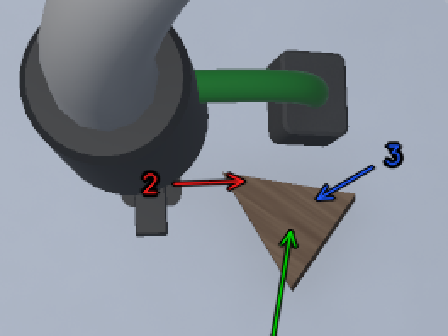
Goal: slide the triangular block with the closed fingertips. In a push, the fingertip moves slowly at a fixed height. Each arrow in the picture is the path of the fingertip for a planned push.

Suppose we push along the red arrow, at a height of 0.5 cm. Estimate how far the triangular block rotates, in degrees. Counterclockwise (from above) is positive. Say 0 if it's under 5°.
-11

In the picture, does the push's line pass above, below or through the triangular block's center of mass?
Above it

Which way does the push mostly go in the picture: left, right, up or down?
right

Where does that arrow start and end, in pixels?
From (174, 183) to (242, 181)
